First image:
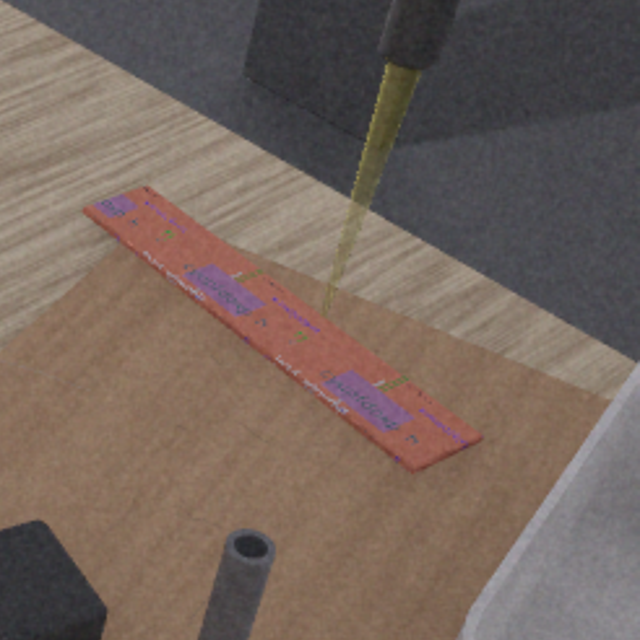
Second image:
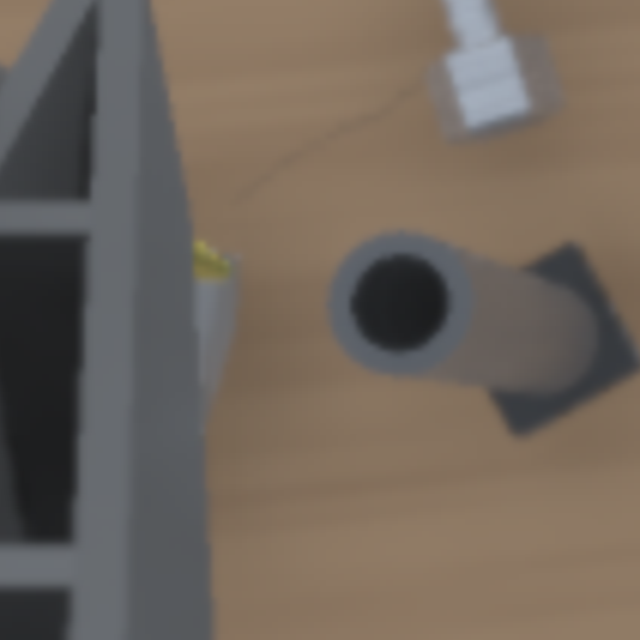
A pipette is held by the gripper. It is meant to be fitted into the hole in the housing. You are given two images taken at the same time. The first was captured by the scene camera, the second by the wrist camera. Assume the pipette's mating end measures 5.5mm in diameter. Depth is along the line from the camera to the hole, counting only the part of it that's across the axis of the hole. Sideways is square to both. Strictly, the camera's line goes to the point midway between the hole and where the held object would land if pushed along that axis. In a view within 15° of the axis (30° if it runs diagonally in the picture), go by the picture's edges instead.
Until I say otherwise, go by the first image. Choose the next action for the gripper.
Swing the pipette's tail end 3 deg toward the viewer, pivoting on its tip. Move the pipette 0.6 mm away from the viewer. Then guide it straight in.
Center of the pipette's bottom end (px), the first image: [322, 316]
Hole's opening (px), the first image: [250, 546]
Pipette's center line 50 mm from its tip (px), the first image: [405, 63]
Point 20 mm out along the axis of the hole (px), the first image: [272, 476]
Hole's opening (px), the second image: [400, 303]
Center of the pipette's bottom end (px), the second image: [222, 270]
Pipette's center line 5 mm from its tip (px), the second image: [208, 266]
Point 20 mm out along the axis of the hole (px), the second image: [352, 291]
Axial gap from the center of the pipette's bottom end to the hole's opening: 60.6 mm
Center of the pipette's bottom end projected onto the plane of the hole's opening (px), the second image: [394, 311]
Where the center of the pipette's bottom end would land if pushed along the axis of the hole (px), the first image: [252, 549]
